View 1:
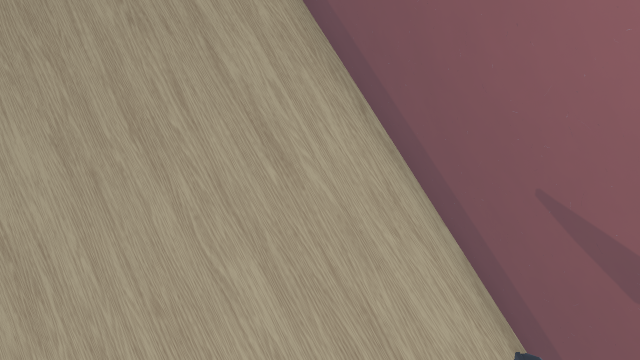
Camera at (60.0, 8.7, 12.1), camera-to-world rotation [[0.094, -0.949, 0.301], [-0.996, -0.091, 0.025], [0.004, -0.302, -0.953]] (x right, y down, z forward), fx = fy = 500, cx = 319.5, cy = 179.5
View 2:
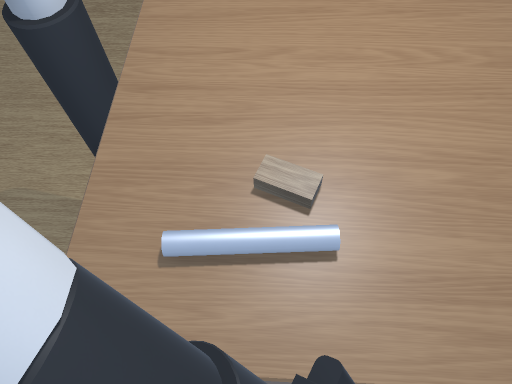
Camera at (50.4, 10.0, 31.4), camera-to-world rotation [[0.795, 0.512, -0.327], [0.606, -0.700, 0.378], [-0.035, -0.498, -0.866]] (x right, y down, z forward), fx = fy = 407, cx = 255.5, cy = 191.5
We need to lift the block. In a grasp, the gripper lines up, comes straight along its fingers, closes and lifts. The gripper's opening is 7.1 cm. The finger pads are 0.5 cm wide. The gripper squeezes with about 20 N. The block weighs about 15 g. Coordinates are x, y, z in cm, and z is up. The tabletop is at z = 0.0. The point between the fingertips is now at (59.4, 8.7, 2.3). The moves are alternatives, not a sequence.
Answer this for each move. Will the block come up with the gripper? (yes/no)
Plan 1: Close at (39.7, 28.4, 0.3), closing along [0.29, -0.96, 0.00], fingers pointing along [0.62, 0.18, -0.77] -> no
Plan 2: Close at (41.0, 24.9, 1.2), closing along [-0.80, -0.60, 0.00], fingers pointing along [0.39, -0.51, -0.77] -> no
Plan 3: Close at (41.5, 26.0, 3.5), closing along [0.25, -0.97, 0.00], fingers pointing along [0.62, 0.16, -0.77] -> no
